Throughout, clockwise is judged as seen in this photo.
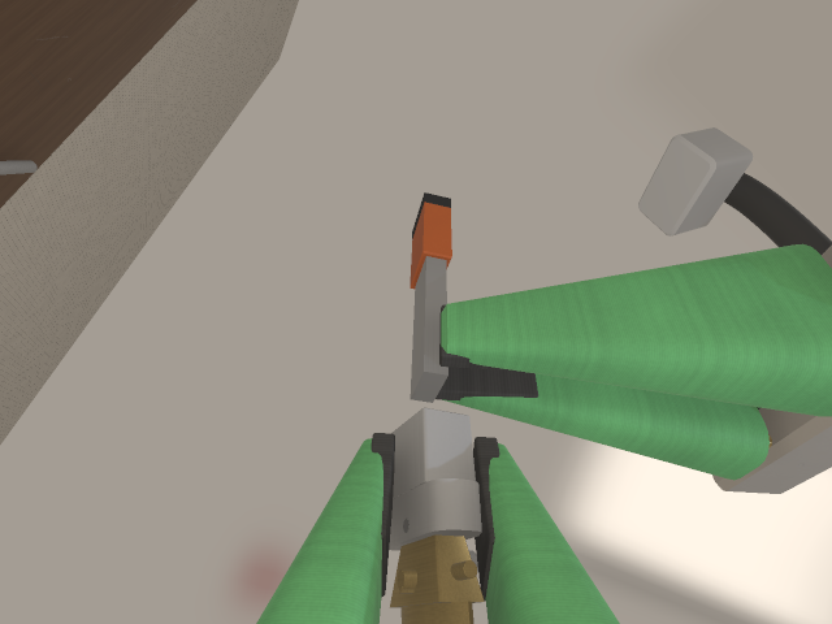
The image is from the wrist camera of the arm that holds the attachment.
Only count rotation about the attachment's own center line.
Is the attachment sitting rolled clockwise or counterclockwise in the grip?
Clockwise

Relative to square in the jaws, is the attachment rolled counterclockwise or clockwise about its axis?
Clockwise
